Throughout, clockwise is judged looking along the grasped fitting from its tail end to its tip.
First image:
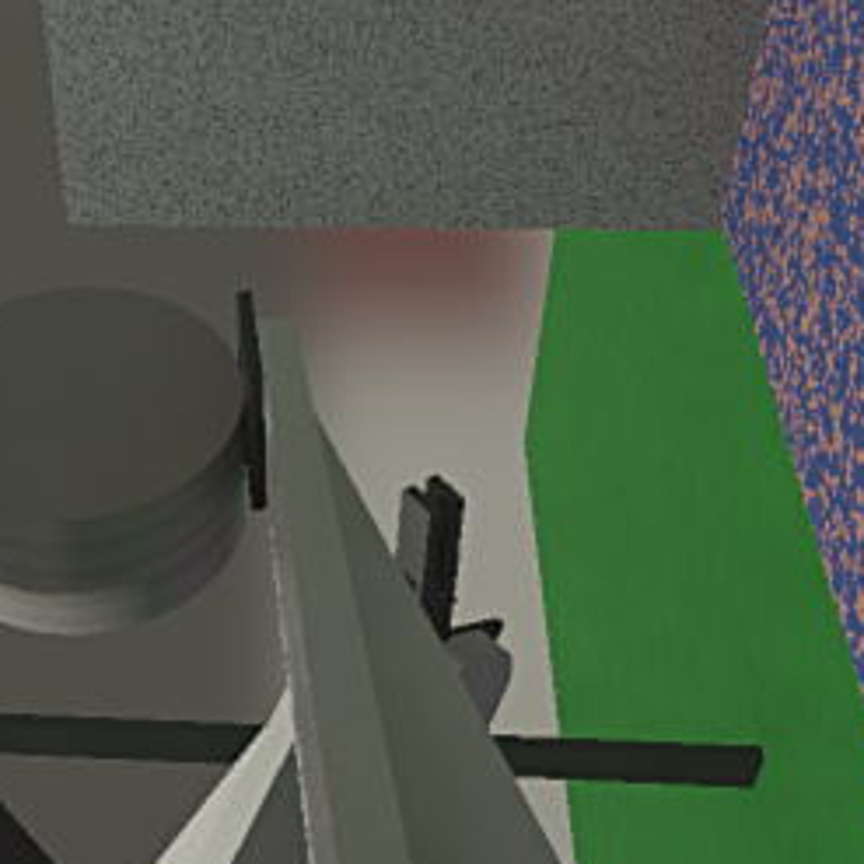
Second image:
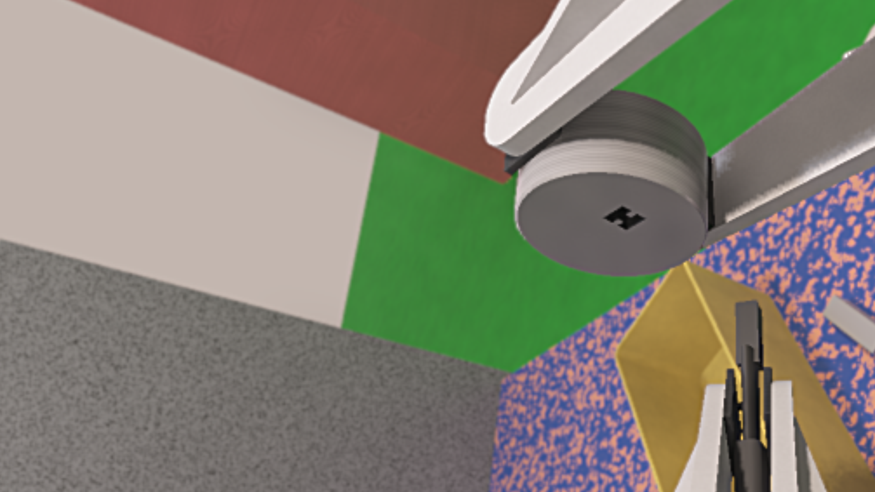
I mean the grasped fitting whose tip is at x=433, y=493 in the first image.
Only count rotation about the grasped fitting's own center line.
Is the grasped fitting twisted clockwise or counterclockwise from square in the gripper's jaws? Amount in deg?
Counterclockwise, 9°

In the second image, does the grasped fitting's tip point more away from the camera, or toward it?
Away
